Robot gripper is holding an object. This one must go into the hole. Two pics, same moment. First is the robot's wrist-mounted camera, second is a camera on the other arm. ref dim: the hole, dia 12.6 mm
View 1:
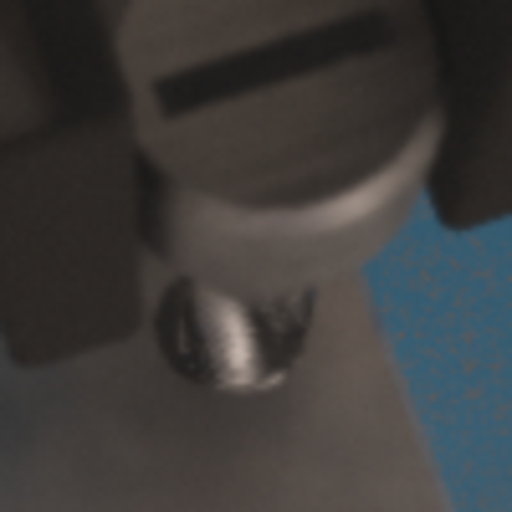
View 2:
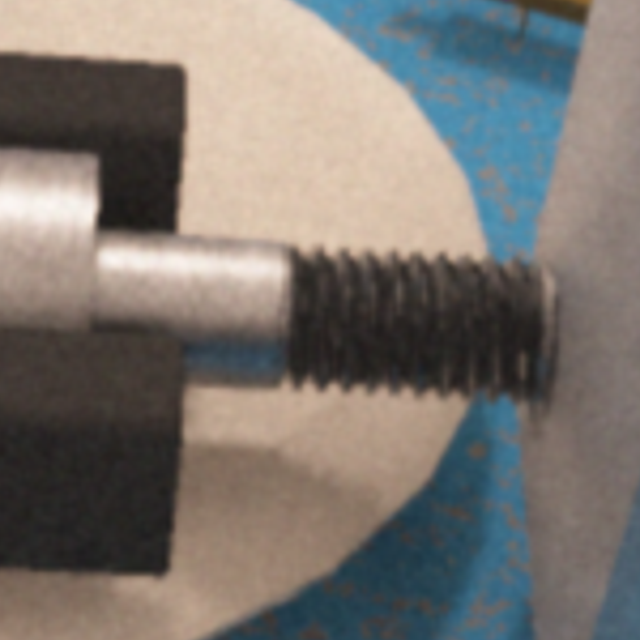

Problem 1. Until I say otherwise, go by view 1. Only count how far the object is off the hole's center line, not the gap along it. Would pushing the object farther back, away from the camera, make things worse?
No

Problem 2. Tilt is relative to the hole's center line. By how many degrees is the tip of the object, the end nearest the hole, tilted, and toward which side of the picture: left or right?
1.7° to the right

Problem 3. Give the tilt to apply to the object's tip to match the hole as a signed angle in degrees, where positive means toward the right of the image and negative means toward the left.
-1.7°

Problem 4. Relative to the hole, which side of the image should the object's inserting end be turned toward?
Left

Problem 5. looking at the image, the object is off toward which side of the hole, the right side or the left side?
the right side
